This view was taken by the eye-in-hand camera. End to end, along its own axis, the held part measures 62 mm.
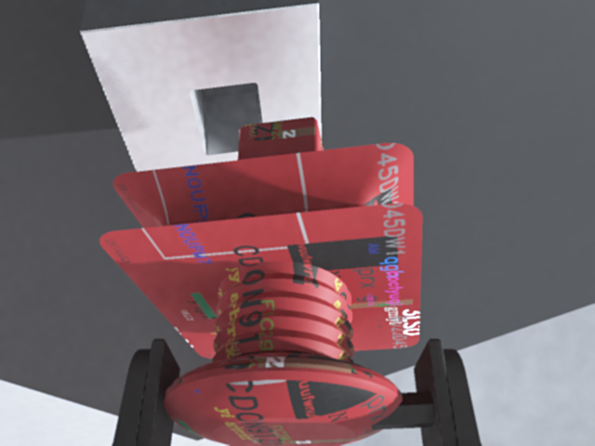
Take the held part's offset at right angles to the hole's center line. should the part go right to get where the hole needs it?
no
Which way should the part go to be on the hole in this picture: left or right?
left
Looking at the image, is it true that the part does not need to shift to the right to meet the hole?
Yes
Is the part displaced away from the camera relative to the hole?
No
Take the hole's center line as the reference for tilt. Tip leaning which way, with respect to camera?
Toward the camera.
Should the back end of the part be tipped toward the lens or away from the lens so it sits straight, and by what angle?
Toward the lens, 4°
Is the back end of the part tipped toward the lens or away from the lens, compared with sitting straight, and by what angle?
Away from the lens, 4°
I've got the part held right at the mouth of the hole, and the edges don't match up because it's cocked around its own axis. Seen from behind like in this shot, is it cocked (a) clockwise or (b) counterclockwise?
b
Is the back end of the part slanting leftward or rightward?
It slants leftward.
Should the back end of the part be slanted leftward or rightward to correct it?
It should be slanted rightward.
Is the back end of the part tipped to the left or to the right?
left
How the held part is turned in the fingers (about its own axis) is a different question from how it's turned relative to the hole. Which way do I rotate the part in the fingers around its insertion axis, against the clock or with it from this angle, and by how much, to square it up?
With the clock, 10°
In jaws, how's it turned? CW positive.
-10°
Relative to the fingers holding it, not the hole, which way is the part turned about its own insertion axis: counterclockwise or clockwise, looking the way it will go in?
Counterclockwise
